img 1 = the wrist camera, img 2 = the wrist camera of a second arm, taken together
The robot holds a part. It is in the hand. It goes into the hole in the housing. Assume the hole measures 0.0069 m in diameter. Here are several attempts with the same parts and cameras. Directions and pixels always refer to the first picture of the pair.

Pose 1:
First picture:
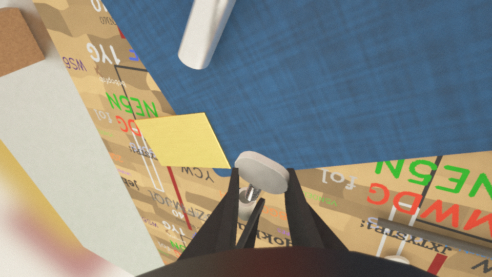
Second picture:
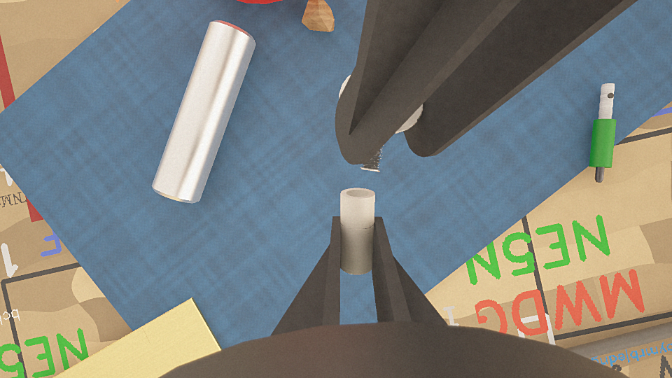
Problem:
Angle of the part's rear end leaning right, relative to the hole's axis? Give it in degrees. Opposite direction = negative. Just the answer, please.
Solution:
+13

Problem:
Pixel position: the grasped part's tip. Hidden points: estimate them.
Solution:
(251, 196)

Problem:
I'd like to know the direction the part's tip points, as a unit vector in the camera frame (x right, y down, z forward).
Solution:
[-0.22, 0.63, 0.75]

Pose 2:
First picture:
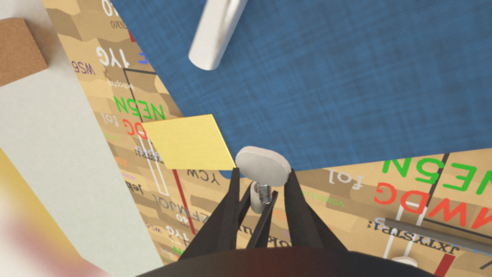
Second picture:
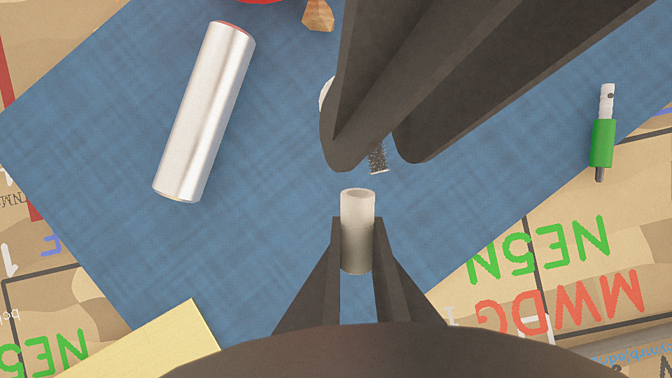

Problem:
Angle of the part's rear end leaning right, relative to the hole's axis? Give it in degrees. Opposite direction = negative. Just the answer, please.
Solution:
-8

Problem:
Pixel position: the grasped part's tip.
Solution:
(265, 198)

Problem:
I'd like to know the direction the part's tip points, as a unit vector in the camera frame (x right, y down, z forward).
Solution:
[0.11, 0.80, 0.59]

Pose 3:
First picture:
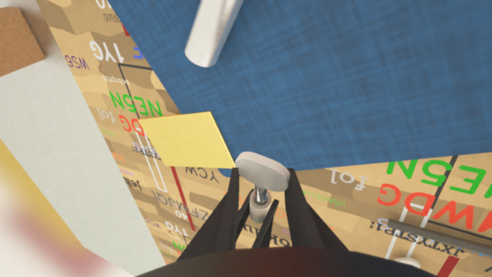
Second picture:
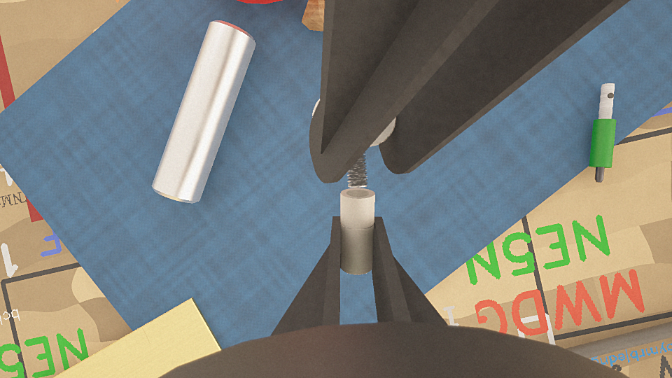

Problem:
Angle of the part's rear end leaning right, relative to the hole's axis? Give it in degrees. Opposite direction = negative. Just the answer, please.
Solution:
-1

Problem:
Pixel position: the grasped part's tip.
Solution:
(260, 196)

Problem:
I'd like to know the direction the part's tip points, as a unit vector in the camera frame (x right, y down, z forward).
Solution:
[0.01, 0.66, 0.75]

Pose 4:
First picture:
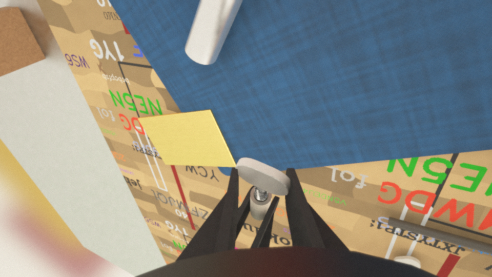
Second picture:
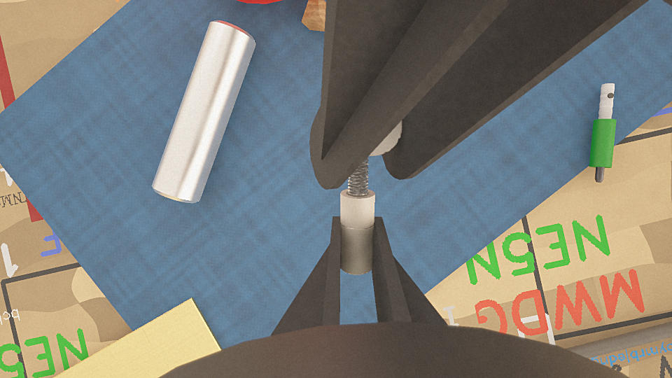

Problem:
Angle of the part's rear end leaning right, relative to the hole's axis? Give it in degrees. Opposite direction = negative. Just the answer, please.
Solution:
0

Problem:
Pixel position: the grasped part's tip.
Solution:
(261, 194)

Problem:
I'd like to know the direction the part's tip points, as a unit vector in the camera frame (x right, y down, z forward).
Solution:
[0.01, 0.53, 0.85]

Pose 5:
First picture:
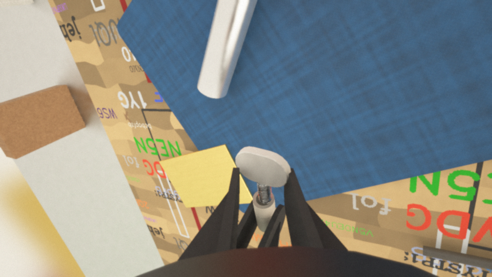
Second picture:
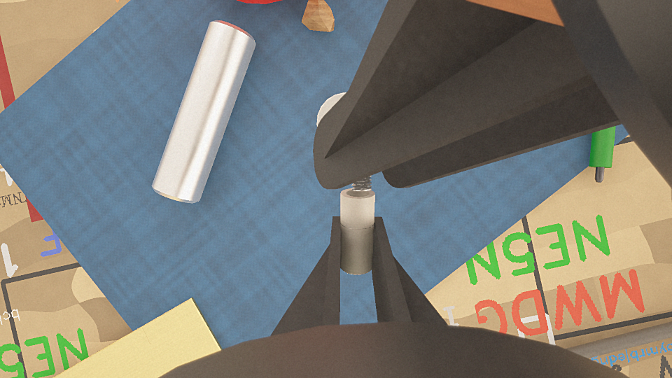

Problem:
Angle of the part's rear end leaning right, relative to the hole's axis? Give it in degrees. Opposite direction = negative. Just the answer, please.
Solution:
+1

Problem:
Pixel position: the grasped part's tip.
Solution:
(265, 198)

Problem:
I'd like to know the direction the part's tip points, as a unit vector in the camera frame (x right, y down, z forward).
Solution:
[0.11, 0.79, 0.60]

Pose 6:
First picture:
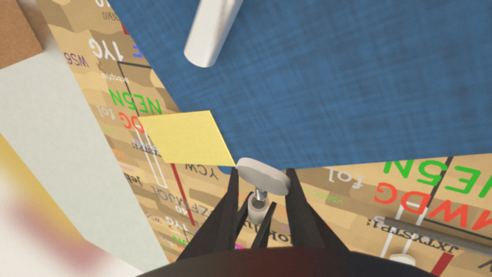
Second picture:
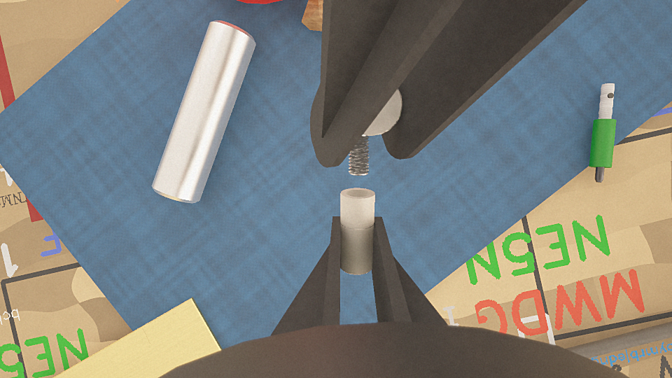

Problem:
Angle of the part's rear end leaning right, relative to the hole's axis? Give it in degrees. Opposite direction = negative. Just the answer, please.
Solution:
0

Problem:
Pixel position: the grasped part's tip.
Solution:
(261, 194)

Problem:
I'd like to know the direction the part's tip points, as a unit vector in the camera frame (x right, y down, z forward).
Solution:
[0.01, 0.53, 0.85]
